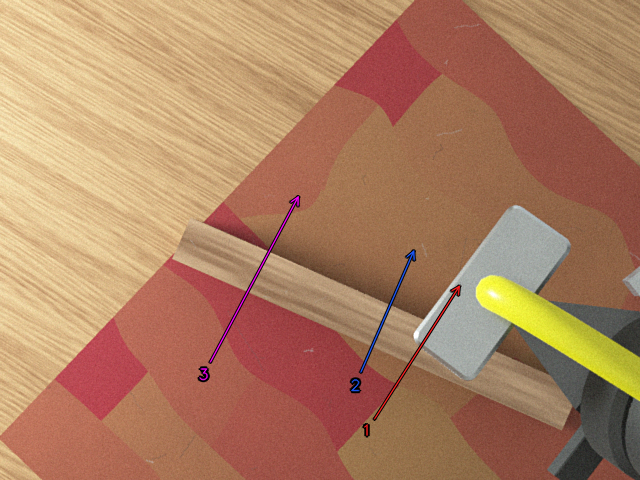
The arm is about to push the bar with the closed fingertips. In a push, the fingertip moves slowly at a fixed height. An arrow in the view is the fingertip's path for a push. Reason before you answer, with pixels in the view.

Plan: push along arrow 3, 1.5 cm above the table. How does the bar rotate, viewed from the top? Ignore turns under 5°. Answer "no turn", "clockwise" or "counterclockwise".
Center of mass: (374, 322)
Path: (210, 362) to (298, 196)
Looking along the push, its line passes 7.6 cm left of the center of mass.
Pushing on the left turns it clockwise.
Answer: clockwise
